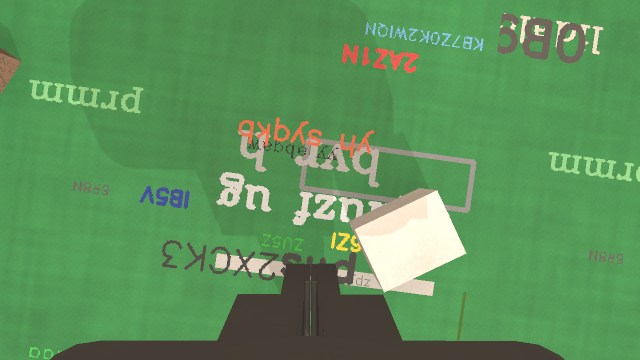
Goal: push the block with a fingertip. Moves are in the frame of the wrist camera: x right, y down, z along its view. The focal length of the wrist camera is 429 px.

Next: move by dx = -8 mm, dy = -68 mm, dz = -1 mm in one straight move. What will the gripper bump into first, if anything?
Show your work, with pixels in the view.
Path of the gripper's tip: [310, 296] to [285, 86]
Height above the table: 11 mm to 11 mm
Nothing is in the way.
Answer: Nothing
